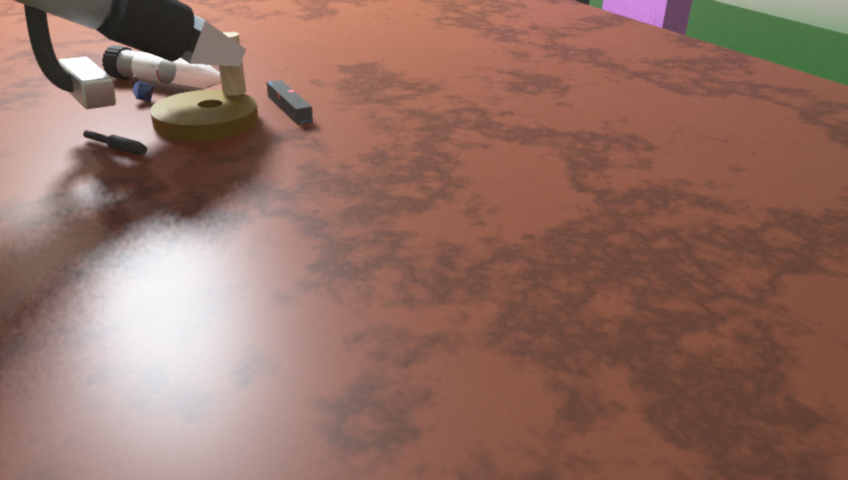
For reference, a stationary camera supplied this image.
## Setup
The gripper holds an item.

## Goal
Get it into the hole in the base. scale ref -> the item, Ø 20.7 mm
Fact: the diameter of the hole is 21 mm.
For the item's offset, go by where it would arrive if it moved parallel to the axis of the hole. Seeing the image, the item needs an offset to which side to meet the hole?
The left
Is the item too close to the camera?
No.
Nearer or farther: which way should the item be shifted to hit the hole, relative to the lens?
Nearer
